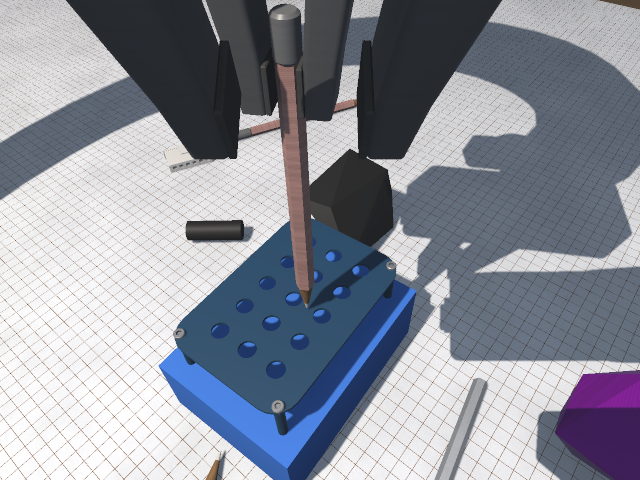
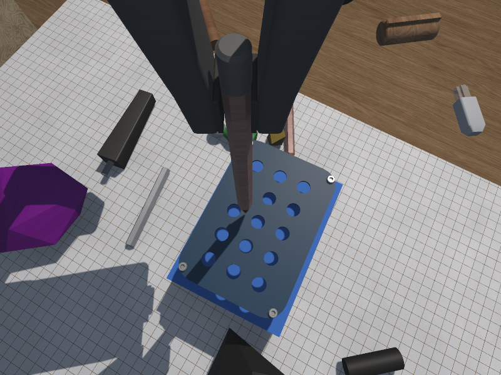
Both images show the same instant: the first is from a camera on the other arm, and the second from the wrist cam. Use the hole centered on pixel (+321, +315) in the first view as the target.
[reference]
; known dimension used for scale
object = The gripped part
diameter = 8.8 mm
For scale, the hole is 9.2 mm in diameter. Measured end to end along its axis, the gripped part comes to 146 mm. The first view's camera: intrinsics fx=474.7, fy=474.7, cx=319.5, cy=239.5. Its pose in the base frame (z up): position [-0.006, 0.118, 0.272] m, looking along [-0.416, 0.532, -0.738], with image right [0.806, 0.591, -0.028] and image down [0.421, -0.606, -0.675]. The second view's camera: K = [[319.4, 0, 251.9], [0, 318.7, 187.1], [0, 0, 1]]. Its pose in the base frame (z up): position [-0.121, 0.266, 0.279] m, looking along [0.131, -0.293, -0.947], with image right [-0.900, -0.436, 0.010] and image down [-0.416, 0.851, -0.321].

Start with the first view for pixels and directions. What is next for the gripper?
Shift the gripped part 7.1 mm right and 4.1 mm to the near side. Then guide it straight in.
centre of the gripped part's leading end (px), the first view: (307, 307)
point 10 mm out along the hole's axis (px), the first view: (321, 304)
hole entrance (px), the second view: (233, 210)
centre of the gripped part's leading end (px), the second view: (245, 212)
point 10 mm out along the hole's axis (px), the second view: (233, 206)
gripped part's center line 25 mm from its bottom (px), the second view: (244, 201)
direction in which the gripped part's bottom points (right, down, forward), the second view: [0.00, 0.34, 0.94]
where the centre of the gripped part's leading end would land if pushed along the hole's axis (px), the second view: (245, 213)
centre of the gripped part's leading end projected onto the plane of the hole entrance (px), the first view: (307, 309)

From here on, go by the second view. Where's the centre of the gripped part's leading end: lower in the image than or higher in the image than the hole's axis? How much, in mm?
2.3 mm lower

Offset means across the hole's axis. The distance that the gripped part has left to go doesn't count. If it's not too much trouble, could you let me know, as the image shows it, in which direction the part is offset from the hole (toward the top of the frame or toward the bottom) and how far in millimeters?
Toward the bottom of the frame, 2.3 mm
